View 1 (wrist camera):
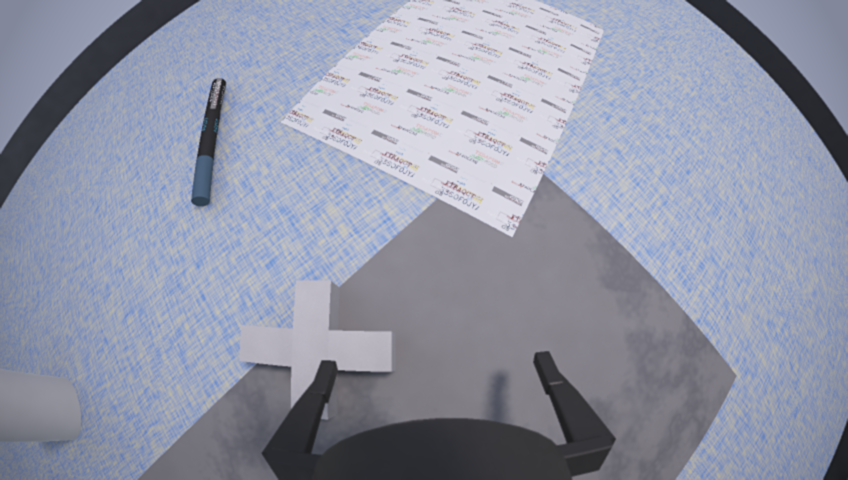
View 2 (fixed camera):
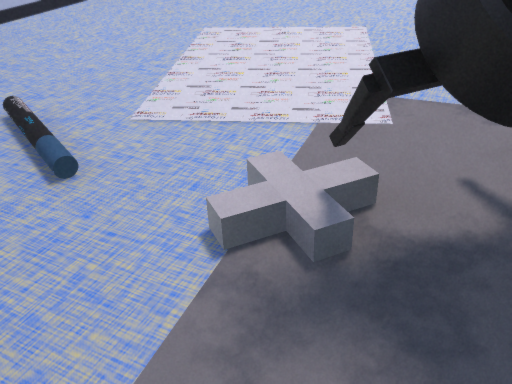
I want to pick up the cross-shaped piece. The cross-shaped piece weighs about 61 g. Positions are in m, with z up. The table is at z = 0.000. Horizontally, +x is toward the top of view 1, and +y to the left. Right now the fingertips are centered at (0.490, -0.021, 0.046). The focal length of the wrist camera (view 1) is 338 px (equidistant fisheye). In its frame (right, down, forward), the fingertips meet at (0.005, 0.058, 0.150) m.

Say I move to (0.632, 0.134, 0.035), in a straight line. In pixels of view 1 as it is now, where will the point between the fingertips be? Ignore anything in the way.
(222, 144)

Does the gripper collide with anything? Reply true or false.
false
